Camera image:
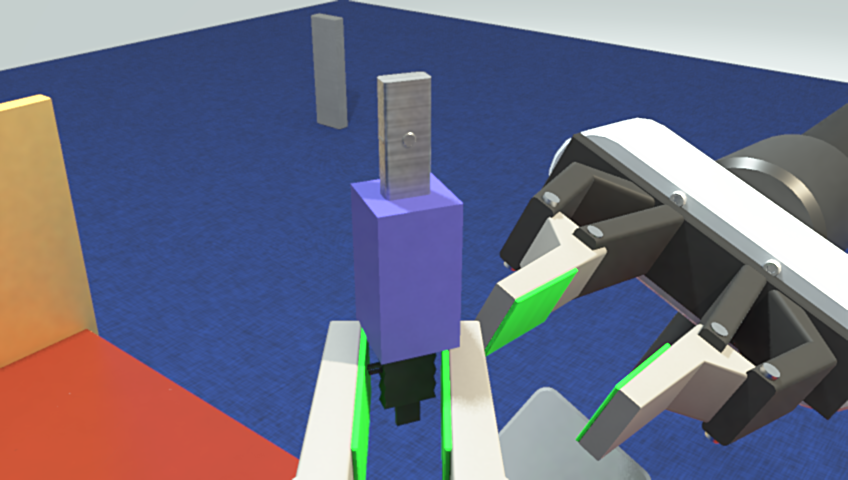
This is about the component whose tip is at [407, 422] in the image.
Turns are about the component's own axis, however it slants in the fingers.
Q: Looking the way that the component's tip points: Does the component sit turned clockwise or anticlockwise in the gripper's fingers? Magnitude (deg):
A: Anticlockwise, 21.3°
